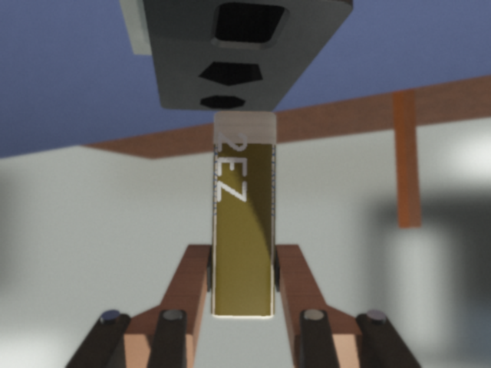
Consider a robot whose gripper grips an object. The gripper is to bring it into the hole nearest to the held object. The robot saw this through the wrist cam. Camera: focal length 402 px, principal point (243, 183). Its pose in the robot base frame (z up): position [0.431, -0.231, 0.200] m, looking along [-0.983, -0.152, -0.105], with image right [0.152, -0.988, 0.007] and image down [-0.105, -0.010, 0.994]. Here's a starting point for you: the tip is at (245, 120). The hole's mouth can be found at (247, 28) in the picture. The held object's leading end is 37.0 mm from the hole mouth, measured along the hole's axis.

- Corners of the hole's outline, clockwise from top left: (221, 4), (287, 9), (268, 48), (213, 45)
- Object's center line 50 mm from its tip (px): (243, 254)
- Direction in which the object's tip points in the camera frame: [0.01, -1.00, 0.07]
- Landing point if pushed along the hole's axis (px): (244, 27)
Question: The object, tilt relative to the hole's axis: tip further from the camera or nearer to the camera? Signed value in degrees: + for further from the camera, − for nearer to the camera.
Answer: -2
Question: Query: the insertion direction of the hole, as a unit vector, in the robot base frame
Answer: [0.00, 0.00, -1.00]
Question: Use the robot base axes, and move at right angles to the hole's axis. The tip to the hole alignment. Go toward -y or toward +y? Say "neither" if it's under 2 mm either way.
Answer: neither
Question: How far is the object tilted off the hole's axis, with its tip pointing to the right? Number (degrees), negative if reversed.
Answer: 1
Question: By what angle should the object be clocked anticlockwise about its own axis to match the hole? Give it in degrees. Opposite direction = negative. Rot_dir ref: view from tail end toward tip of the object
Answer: -9
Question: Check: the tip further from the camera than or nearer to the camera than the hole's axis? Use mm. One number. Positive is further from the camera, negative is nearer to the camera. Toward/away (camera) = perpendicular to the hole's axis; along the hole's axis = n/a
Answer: -1
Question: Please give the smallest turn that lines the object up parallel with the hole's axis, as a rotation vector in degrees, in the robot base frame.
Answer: [1, 2, 0]
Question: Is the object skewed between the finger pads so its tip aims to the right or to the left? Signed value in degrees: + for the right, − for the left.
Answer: 1
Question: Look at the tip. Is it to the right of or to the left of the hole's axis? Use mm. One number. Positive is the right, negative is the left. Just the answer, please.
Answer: -1
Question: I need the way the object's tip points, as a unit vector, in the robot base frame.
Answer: [0.03, -0.01, -1.00]
